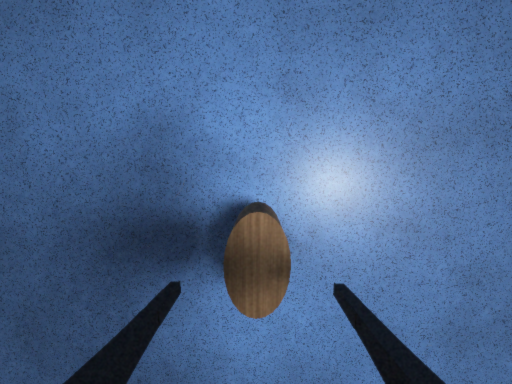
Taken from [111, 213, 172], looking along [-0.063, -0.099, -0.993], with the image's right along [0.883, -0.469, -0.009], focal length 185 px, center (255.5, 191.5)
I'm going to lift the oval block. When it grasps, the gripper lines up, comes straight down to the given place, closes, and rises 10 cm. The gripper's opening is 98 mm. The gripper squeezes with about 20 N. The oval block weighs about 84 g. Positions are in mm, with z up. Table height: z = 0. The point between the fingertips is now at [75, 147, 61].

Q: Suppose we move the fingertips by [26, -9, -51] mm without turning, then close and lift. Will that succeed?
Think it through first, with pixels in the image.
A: Open fingertips: [232, 248] and [340, 249]
Their height above the table: 11 mm
Way in: a finger hits the oval block at [226, 260].
Answer: No
